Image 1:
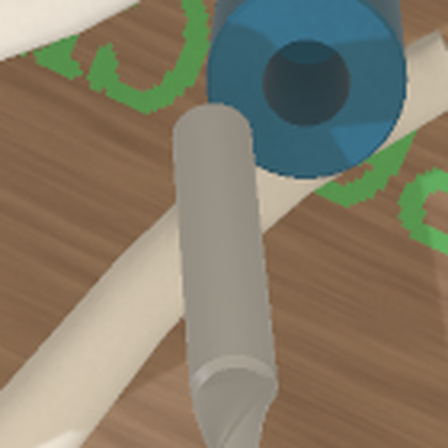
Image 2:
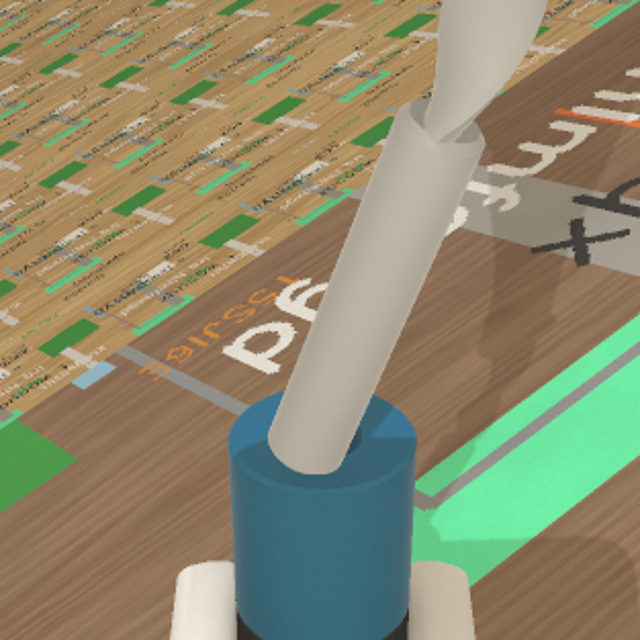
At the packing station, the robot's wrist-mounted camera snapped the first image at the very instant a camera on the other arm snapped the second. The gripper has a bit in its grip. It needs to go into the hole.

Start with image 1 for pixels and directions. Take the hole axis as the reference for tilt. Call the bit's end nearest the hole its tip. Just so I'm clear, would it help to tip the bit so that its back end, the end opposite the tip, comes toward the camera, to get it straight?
Yes
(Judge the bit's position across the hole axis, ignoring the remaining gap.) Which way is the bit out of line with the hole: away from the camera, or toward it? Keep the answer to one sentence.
It is out of line away from the camera.
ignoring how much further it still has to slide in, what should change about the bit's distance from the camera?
make it closer
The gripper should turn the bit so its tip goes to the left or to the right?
So the tip goes to the right.
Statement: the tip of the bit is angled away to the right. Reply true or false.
false
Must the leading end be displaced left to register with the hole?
no
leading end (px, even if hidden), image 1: (211, 131)
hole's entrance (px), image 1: (306, 83)
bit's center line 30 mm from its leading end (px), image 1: (232, 373)
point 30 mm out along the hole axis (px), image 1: (304, 205)
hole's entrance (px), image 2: (322, 435)
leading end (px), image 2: (303, 452)
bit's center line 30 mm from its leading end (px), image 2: (432, 149)
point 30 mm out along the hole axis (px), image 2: (322, 115)
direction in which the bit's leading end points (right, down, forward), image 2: [-0.31, 0.65, 0.69]
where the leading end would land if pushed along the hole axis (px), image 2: (303, 490)
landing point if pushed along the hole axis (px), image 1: (213, 117)
